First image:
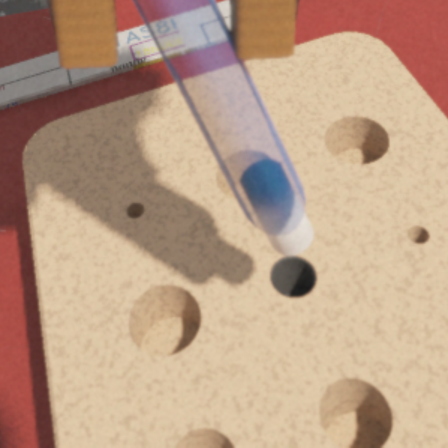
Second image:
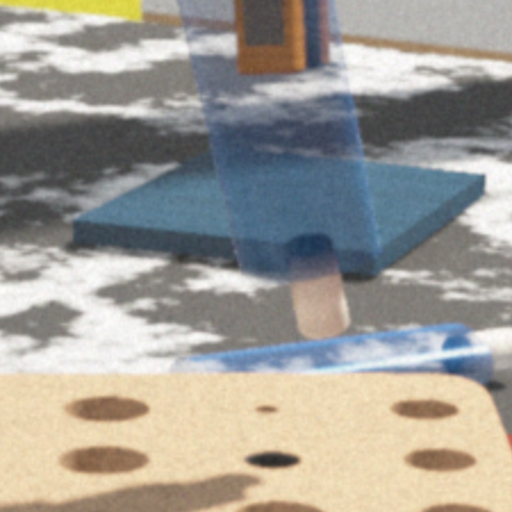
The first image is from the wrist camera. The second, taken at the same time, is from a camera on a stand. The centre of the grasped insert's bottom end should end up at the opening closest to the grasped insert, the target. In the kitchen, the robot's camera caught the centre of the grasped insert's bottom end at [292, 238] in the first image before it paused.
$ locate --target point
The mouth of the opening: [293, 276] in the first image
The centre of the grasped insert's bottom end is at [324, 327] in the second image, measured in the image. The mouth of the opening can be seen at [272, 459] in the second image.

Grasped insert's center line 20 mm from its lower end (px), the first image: [245, 142]
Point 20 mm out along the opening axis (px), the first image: [281, 202]
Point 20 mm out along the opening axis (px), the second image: [274, 327]
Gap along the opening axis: 20.4 mm
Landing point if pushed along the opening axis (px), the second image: [322, 462]
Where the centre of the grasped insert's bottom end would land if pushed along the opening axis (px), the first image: [304, 314]

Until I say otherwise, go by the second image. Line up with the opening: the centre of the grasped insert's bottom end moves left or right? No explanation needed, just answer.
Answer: Left

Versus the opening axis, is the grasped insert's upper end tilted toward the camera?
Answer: Yes

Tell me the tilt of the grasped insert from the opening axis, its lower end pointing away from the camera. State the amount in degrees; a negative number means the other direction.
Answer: 12

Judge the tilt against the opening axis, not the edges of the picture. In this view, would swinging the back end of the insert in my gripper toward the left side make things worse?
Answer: Yes

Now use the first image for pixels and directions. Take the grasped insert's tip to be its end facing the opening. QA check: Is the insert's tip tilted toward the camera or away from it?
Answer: The tip is tilted 9° toward the camera.
